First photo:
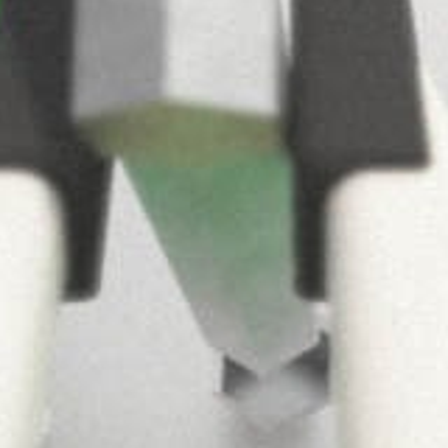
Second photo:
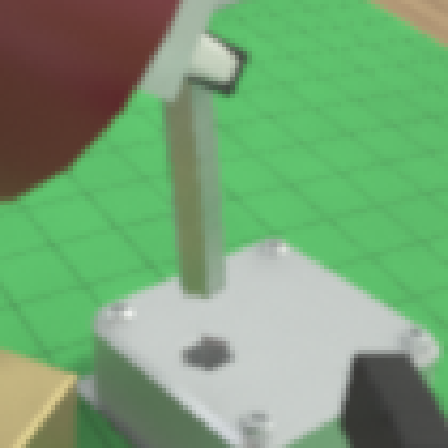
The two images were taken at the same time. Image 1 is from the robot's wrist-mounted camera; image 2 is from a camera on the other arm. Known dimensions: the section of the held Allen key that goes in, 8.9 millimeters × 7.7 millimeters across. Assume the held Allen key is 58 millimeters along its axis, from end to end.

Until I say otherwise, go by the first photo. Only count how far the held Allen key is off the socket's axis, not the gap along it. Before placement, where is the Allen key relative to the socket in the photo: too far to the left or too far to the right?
It's too far to the left.
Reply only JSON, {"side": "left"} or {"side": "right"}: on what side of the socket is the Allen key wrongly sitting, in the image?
{"side": "left"}
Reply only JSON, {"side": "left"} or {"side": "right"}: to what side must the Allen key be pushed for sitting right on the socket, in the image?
{"side": "right"}
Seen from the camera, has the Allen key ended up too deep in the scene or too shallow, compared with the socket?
Too shallow
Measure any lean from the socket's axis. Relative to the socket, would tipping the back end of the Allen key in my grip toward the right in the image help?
Yes
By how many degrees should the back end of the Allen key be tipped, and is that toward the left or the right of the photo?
2°, toward the right.
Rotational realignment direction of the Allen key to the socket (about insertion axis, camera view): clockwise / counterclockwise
clockwise
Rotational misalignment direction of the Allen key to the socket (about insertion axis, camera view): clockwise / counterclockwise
counterclockwise
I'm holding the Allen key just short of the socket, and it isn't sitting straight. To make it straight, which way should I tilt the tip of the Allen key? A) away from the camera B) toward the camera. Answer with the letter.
B
